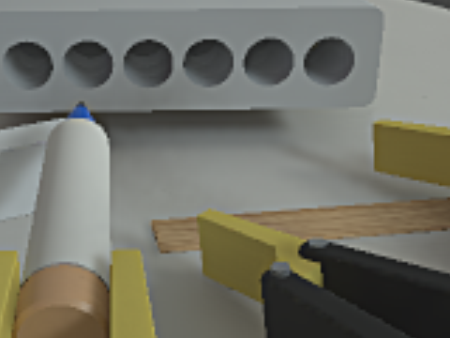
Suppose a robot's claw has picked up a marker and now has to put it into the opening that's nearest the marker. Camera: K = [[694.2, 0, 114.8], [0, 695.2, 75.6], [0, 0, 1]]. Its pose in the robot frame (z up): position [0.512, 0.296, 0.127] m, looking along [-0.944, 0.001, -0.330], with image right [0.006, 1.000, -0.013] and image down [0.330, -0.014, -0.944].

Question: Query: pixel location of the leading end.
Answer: (81, 104)
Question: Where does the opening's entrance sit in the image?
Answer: (87, 65)
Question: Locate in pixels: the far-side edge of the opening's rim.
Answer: (85, 88)
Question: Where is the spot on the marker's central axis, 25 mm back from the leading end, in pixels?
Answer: (78, 133)
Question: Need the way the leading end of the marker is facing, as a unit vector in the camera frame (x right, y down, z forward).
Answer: [-0.01, -0.33, 0.94]
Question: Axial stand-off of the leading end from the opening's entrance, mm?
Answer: Can't tell exactly from this far: roughly 35 to 64 mm. A closer look would help.
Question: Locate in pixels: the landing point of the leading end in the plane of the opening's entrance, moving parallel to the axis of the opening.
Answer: (85, 65)
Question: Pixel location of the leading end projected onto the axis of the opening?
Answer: (84, 104)
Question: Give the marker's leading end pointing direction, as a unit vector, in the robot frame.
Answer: [-1.00, -0.01, 0.00]
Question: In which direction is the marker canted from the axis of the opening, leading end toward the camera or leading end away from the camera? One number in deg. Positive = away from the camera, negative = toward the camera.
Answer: 0
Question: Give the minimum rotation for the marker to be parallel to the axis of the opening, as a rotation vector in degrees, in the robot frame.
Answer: [0, 0, -1]
